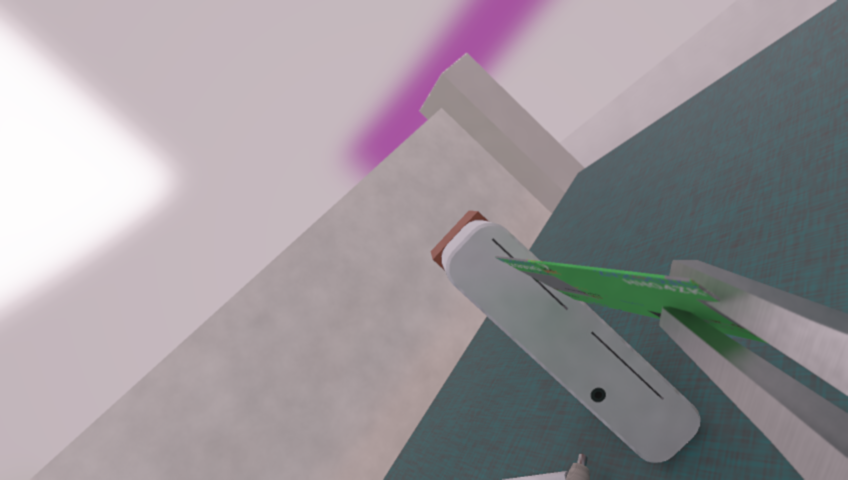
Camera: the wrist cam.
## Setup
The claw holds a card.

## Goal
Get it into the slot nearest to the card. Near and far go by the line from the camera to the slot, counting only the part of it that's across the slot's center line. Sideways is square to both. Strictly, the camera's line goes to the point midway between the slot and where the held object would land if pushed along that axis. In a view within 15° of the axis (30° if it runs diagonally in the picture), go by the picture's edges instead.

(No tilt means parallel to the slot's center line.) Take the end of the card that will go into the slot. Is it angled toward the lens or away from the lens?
Toward the lens

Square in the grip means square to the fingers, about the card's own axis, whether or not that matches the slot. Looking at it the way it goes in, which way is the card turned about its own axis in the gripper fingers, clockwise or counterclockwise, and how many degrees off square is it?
31° clockwise

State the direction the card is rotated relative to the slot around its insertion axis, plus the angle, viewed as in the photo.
counterclockwise, 17°

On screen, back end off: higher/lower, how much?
Higher, 14°

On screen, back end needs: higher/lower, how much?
Lower, 14°

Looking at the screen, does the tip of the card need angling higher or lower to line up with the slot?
Higher
